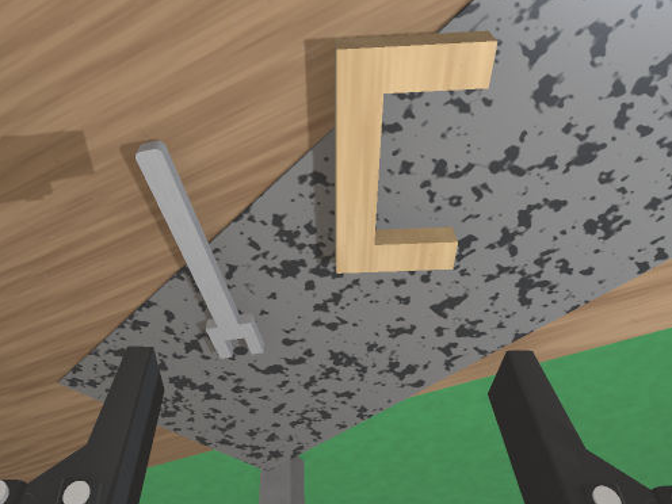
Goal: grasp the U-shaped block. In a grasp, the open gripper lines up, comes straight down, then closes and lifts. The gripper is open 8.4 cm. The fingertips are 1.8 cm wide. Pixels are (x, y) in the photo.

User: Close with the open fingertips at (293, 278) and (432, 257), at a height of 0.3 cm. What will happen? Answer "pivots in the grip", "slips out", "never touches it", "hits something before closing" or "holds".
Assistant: hits something before closing
